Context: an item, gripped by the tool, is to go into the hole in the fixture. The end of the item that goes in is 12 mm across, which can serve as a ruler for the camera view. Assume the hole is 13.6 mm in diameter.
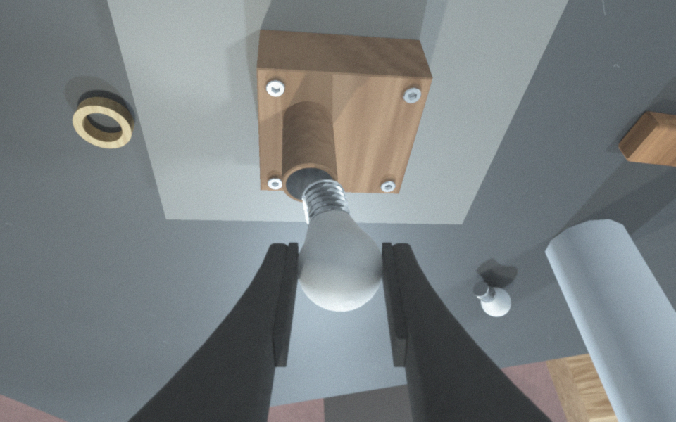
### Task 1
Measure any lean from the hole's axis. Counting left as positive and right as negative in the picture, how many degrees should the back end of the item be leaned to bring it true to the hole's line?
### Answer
7°

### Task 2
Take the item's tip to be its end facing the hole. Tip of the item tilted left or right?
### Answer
Left

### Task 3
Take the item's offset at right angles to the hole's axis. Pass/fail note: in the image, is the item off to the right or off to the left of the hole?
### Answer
Off to the right

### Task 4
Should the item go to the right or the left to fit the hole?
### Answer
It should go to the left.

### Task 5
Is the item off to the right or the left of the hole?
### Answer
It's off to the right.
